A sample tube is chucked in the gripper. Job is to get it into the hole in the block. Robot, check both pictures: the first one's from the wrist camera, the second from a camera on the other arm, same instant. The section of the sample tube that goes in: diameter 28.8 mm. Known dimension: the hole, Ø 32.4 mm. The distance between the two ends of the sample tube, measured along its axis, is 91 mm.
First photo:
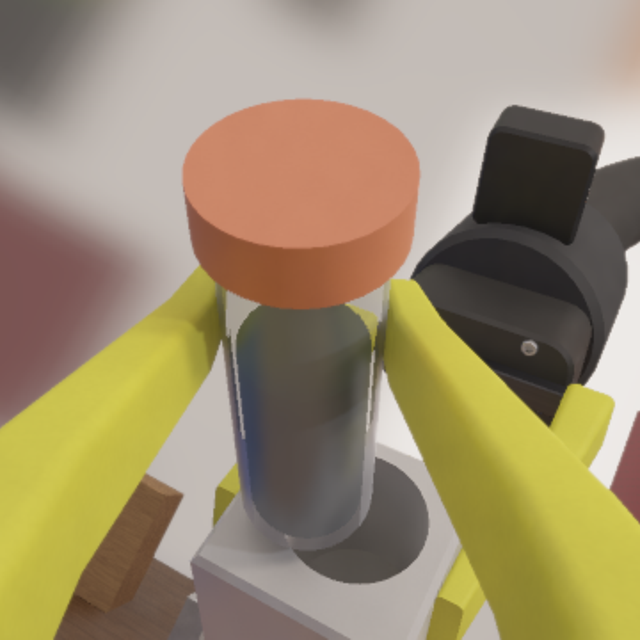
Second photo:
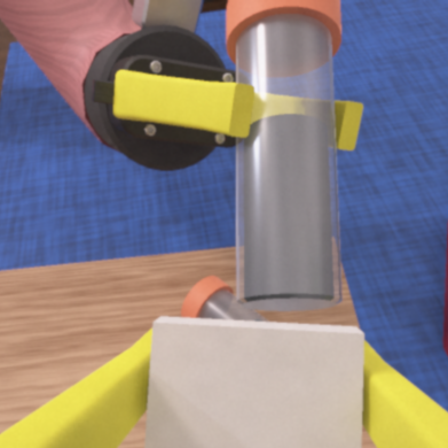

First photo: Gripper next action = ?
Swing the sample tube's rear end 6 degrees away from the camera, pivoting on its tip. Shift the sample tube 11 mm right and 2 mm toward the camera. Then guide it straight in.

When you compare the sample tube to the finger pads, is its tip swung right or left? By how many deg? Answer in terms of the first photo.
Right, 3 degrees
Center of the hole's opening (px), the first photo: (354, 513)
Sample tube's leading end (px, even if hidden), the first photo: (305, 488)
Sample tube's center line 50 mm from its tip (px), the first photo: (303, 344)
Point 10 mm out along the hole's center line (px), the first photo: (355, 486)
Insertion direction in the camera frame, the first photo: [0.06, 0.81, 0.59]
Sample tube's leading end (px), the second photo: (288, 305)
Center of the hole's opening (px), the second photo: (249, 322)
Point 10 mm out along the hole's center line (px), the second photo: (251, 285)
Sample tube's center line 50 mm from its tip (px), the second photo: (285, 135)
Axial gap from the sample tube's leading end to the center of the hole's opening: 5 mm
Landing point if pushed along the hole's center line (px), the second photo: (288, 324)
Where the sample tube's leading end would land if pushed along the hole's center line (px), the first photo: (306, 503)

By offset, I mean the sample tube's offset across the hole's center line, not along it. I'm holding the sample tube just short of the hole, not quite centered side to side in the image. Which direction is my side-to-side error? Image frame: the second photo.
Rightward.

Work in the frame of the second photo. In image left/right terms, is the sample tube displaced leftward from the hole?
No
